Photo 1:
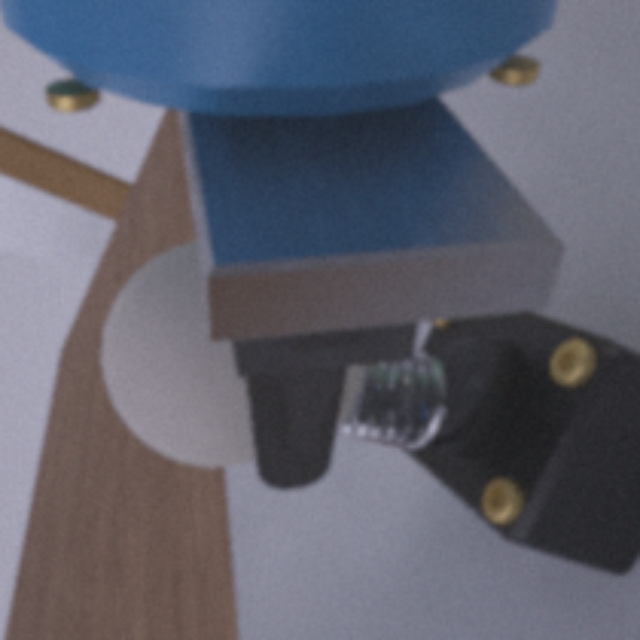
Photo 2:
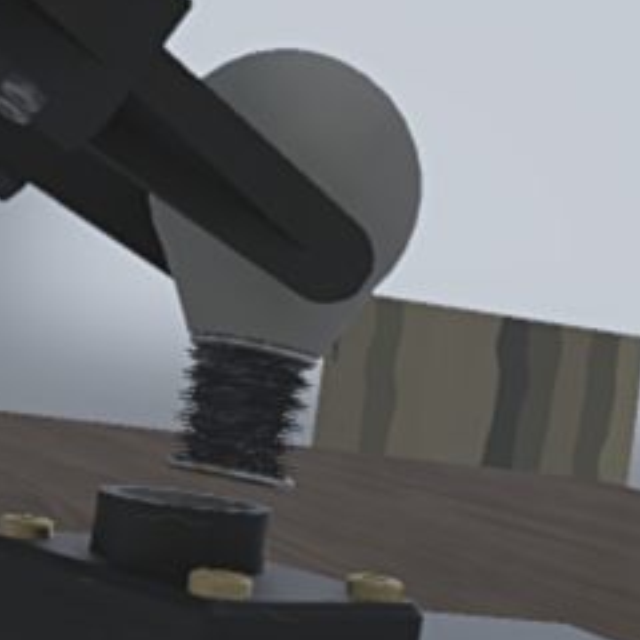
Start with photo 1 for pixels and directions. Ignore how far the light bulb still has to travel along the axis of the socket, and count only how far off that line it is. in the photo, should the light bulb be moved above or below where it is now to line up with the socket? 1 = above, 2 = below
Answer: 1
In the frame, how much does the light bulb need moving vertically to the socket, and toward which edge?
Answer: 4.7 mm, toward the top edge
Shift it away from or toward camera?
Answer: Toward
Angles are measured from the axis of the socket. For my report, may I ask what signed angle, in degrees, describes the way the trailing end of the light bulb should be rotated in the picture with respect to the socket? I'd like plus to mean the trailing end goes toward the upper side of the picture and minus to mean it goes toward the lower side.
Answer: +6°
